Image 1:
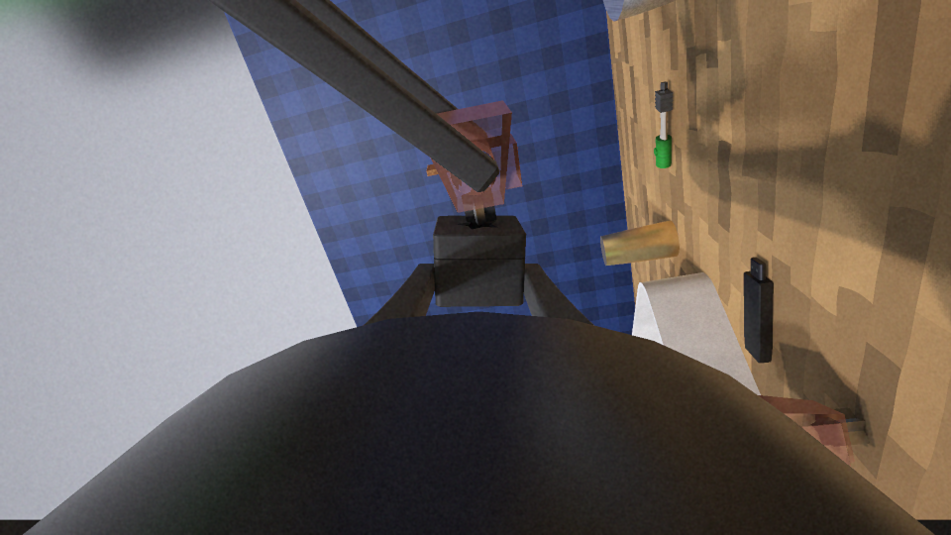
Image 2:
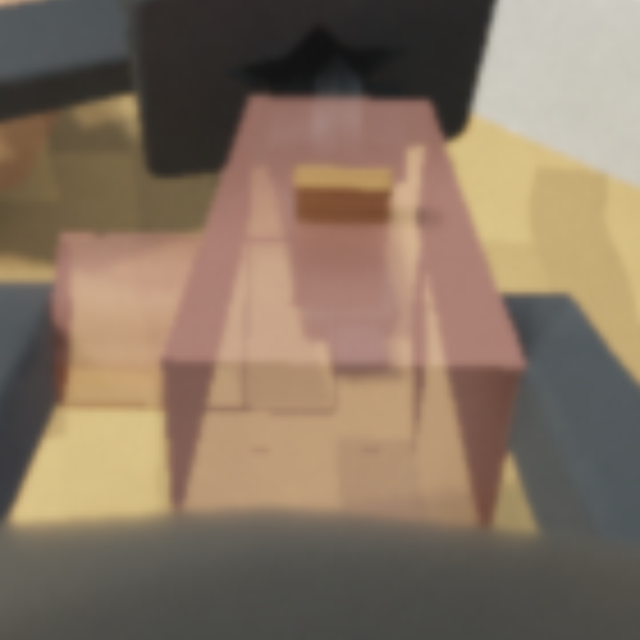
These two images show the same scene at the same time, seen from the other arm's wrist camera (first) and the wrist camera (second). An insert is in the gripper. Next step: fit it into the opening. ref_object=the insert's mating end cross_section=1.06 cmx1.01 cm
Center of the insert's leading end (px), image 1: (482, 219)
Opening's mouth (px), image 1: (478, 224)
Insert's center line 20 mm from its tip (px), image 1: (472, 160)
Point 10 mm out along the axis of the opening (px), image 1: (478, 194)
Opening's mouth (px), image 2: (315, 76)
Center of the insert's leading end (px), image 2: (336, 98)
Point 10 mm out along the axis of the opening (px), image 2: (336, 187)
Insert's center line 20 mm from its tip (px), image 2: (336, 303)
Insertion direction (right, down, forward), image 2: [-0.16, -0.91, 0.39]
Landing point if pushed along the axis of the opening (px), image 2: (333, 84)
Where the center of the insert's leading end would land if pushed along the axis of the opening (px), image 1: (482, 223)
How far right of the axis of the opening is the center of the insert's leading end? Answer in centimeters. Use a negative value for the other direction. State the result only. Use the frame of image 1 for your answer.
0.2
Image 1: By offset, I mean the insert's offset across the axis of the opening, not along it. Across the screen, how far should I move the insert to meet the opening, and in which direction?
2 mm to the left
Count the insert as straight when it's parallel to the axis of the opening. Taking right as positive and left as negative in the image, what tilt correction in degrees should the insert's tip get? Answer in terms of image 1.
-10.2°
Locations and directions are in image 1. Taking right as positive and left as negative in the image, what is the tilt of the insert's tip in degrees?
10.2°
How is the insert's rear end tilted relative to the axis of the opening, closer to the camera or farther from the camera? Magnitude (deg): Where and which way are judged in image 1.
10.7° closer
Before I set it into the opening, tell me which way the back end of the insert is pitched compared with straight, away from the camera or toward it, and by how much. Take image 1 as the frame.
Toward the camera by 10.7°
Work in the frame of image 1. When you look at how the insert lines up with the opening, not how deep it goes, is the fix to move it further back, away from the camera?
No
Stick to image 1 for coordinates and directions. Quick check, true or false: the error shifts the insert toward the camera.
False
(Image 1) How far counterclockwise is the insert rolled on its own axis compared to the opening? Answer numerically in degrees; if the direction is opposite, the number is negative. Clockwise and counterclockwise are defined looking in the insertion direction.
0.0
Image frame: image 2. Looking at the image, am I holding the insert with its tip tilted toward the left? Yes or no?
No
